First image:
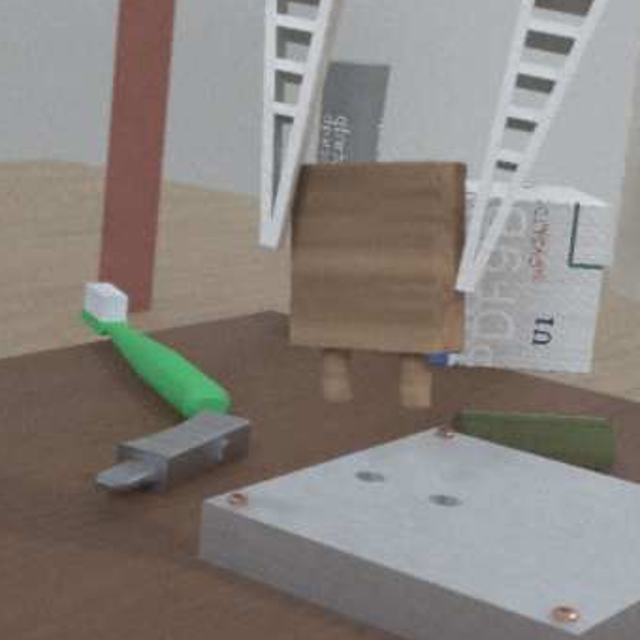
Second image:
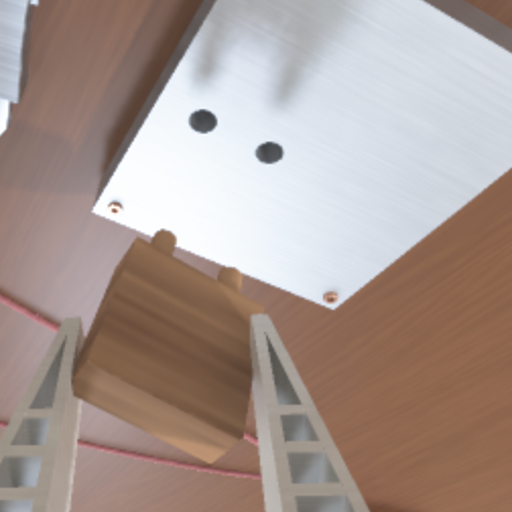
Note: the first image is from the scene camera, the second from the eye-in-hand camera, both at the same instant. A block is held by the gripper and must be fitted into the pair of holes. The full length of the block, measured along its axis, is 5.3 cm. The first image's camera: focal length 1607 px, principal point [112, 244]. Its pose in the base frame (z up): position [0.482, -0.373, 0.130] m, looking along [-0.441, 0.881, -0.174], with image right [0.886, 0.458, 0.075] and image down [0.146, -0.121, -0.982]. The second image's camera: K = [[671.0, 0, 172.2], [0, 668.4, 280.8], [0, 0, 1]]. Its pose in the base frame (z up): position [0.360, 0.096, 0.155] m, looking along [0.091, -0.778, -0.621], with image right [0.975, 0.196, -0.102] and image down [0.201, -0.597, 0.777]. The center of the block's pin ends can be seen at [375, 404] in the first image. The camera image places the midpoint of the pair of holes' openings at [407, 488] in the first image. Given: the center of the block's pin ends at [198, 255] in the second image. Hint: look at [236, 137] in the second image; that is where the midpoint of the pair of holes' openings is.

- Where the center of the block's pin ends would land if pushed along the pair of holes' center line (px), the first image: [363, 510]
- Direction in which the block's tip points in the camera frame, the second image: [0.21, -0.66, 0.72]
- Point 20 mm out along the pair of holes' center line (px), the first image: [416, 406]
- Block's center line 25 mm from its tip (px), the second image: [179, 321]
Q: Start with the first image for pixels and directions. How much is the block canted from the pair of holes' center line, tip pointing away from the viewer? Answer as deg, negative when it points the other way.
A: -8.9
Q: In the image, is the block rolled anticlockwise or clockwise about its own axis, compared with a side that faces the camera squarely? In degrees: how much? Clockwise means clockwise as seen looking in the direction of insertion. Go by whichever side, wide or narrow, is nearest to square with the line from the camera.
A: 33.3 degrees clockwise
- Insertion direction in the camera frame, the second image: [0.10, -0.78, 0.62]
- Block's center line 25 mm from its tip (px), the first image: [375, 290]
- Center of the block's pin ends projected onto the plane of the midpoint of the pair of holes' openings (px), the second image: [205, 192]
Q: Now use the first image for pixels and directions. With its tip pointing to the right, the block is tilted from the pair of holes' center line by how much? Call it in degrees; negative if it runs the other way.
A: 5.7
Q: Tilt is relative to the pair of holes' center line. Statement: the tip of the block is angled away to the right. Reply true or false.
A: true
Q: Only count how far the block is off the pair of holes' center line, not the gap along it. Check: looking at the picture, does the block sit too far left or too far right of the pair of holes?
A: Too far left
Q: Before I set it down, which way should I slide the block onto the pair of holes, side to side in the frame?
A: Right
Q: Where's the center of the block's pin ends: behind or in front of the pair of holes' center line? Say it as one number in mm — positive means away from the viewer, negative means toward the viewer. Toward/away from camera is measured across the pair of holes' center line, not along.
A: -20.1
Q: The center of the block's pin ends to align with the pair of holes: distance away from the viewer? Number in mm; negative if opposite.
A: 20.1
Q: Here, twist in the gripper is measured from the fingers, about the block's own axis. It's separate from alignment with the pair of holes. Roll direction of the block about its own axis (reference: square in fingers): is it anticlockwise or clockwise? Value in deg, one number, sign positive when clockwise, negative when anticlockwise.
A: 29.6
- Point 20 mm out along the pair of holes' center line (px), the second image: [233, 189]
